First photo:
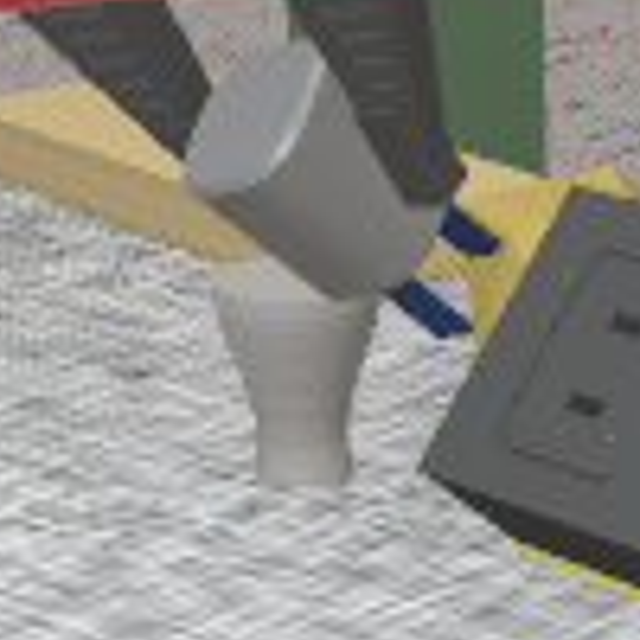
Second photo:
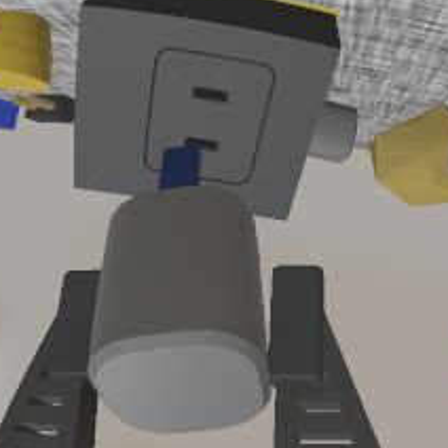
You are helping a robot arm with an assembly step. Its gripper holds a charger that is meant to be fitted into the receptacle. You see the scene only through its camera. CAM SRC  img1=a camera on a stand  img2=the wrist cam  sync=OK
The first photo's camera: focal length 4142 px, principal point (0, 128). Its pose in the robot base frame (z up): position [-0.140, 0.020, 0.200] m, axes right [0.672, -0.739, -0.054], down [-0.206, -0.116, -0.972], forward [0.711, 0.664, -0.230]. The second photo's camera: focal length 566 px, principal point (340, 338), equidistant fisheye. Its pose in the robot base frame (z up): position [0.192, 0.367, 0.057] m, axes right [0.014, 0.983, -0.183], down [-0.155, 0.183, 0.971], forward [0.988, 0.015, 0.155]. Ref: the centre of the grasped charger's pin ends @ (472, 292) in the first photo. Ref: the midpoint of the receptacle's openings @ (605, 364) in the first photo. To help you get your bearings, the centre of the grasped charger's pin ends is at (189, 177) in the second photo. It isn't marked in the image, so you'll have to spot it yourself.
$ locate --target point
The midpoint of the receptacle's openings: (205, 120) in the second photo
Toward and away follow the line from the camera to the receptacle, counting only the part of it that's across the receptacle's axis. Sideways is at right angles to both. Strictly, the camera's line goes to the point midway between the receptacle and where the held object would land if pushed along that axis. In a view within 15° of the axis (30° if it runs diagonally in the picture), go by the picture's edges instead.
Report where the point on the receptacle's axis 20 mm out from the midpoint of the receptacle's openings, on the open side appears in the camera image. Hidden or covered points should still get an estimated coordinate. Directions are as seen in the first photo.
(516, 296)
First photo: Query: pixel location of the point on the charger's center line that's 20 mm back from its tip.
(372, 212)
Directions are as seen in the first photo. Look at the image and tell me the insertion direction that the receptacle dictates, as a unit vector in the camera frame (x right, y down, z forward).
[0.68, 0.49, 0.55]
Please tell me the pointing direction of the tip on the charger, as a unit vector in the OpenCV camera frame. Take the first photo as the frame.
[0.71, 0.54, 0.45]
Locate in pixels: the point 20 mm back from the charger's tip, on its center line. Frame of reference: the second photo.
(184, 257)
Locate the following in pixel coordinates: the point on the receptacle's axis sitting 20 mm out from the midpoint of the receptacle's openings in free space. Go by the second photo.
(192, 170)
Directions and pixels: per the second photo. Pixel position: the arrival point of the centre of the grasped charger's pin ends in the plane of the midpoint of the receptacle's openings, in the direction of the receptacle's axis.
(207, 107)
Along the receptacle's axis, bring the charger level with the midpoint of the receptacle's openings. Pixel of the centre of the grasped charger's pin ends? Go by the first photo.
(593, 385)
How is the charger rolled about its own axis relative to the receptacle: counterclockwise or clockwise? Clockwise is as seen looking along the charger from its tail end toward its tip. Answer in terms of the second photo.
counterclockwise
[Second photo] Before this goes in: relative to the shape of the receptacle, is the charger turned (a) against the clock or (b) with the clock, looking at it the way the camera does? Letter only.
a
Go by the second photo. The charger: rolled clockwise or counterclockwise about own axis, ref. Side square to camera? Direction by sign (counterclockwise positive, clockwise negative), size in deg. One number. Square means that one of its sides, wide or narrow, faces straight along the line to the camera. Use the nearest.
13
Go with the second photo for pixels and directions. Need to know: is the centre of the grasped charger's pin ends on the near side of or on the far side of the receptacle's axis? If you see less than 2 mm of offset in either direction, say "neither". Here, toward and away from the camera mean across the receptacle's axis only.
near side
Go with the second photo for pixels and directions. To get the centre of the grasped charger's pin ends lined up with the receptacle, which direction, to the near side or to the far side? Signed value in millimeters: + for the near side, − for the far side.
-3
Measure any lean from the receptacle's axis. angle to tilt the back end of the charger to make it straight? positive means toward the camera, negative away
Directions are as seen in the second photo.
+2°
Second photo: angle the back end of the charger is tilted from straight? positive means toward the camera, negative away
-2°
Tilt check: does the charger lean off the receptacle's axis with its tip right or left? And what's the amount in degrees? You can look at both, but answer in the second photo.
6 deg left
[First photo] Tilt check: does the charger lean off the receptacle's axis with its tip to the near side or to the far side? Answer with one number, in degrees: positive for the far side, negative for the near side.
-7
